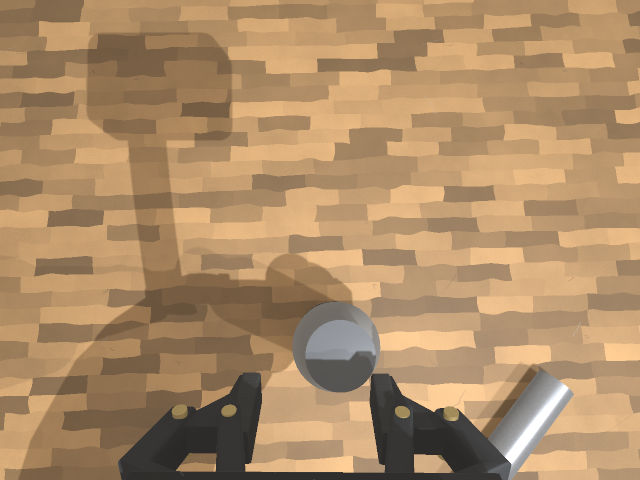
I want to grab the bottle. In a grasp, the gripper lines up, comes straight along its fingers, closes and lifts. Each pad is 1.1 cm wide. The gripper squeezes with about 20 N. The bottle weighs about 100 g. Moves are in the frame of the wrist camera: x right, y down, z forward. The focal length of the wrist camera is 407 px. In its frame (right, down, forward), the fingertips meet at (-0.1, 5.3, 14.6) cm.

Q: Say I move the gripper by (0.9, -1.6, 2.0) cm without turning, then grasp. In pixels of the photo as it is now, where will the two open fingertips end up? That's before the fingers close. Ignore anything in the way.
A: (289, 331) and (385, 331)

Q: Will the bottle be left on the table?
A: No

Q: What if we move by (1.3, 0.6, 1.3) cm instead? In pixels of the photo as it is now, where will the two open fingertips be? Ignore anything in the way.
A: (298, 392) and (398, 392)

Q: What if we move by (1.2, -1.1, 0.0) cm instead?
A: (295, 355) and (404, 356)
